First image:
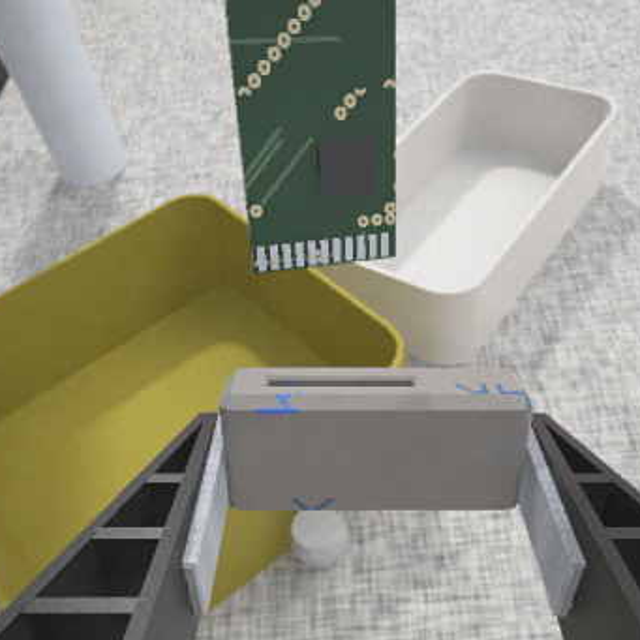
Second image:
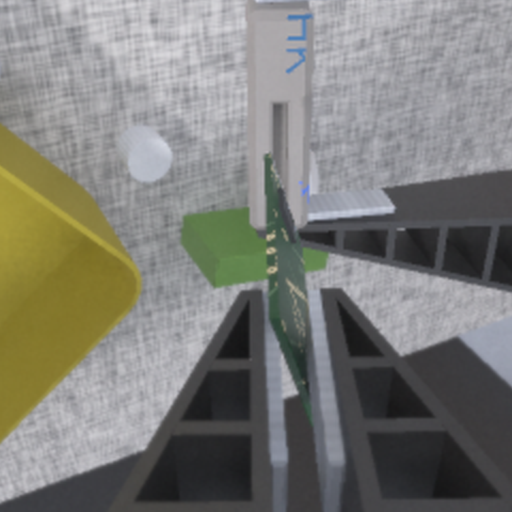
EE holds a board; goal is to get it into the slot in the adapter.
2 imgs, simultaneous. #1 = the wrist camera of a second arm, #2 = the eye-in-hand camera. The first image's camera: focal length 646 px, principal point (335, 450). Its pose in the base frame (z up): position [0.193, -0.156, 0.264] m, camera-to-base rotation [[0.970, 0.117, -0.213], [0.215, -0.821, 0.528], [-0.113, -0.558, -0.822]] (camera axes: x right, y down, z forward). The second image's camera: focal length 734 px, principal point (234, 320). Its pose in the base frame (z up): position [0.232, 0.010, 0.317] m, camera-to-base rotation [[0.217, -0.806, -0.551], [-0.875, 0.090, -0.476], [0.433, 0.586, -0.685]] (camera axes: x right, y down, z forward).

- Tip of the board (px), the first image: (326, 264)
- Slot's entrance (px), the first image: (340, 381)
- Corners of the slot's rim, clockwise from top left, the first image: (268, 377), (411, 377), (414, 385), (267, 385)
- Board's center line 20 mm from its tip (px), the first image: (318, 123)
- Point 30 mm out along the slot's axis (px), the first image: (341, 197)
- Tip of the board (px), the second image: (283, 200)
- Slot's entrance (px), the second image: (280, 156)
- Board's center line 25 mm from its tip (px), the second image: (288, 261)
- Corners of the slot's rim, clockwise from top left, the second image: (273, 104), (288, 103), (286, 204), (272, 204)
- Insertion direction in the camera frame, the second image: [0.01, -0.56, 0.83]
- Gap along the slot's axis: 19.9 mm
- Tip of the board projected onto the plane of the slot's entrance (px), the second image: (279, 165)
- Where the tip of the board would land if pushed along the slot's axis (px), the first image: (327, 380)

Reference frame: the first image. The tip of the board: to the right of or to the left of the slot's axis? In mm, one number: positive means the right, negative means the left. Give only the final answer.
-2.3

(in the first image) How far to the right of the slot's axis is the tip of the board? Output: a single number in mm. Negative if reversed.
-2.3

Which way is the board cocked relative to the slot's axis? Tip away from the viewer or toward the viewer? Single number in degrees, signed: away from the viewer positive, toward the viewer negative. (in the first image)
-1

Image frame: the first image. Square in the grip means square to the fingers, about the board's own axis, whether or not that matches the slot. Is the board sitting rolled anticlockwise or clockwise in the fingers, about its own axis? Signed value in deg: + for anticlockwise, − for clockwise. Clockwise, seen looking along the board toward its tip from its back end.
18

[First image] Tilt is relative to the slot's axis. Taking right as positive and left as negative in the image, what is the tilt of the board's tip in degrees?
3°

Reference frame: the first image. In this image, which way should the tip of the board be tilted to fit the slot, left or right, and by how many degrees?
Left, 3 degrees

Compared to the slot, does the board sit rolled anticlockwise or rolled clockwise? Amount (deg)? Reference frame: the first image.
Anticlockwise, 18°

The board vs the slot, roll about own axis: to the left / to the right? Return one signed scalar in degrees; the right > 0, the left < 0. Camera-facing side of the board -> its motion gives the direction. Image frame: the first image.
18

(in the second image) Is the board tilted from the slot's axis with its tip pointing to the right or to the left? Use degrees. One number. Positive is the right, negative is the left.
1
